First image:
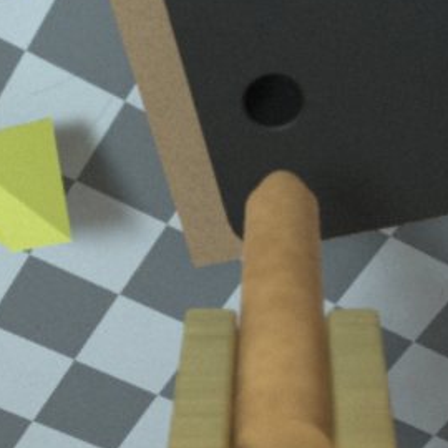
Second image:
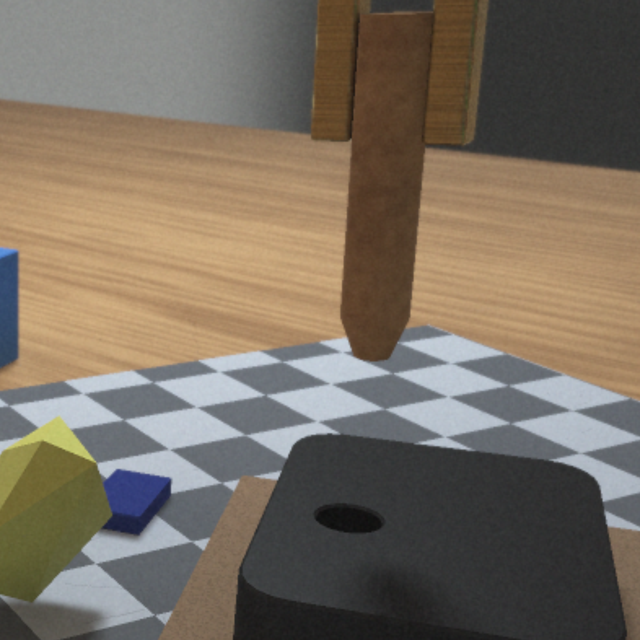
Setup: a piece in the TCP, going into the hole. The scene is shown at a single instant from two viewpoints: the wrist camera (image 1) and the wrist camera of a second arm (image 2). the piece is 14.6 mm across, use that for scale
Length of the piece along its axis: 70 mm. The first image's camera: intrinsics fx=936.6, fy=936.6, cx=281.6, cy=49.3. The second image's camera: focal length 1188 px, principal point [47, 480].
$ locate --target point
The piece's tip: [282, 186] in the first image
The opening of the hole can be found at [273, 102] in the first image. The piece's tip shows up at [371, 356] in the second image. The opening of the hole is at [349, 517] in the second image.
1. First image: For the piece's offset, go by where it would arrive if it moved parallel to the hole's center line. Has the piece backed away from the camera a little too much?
No
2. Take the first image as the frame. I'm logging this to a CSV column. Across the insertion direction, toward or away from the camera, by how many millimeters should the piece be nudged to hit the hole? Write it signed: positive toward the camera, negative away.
-0.7
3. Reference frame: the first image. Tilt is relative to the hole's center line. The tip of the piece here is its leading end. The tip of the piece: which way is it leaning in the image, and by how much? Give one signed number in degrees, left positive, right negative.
-3°
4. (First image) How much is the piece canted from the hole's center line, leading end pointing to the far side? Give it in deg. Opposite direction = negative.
0
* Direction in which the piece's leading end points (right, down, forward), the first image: [0.00, -0.42, 0.91]
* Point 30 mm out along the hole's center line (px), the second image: [364, 395]
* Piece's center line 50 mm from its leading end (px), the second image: [390, 117]
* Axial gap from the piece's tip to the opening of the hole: 38.8 mm
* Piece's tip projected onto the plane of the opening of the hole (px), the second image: [351, 517]
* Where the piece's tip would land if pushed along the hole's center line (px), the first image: [275, 99]
